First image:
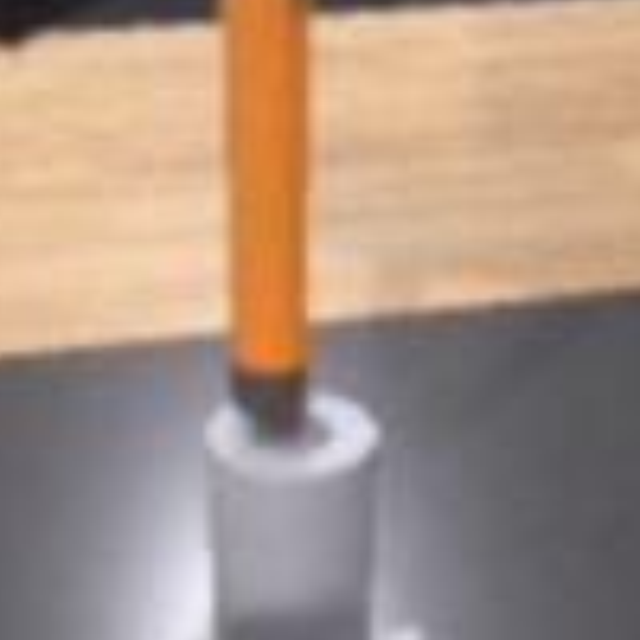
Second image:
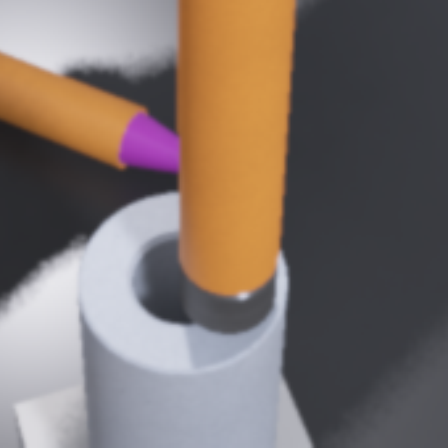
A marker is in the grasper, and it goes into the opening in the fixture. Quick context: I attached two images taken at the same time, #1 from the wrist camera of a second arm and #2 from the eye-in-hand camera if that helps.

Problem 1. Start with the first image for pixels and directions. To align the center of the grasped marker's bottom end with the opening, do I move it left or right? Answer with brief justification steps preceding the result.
Bottom at (269, 406), opening at (291, 430)
Gap along the axis ≈ 1.2 mm
Pushed straight in, it lands at (270, 412)
Its miss has a component of 21.1 px left
Scale that way ≈ 6.53 px/mm
Offset = 21.1 / 6.53 = 3.2 mm
=> Right
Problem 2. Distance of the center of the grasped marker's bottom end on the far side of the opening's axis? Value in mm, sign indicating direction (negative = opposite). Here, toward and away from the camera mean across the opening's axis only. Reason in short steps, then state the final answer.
The first image: bottom at (269, 406), opening at (291, 430)
The second image: bottom at (227, 296), opening at (182, 277)
Let g be the gap along the axis, d the offset away from the first image's camera, and s the offset to the right in the first image
s ≈ -3.2 mm
In the first image it looks 3.8 mm out along the axis: 0.87 g + 0.49 d = 3.8
In the second image it looks -2.2 mm out along the axis: 0.57 g - 0.73 d - 0.39 s = -2.2
Solving: g = 1.2 mm, d = 5.6 mm
=> 5.6
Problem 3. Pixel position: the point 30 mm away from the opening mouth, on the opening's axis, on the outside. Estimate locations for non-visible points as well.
(290, 246)
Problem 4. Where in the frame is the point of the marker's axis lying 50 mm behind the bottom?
(266, 87)
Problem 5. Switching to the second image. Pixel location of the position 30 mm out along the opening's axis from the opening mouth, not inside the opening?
(181, 117)
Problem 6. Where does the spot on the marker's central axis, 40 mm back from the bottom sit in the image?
(234, 73)
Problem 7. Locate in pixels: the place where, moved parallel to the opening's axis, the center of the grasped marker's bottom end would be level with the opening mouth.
(227, 301)
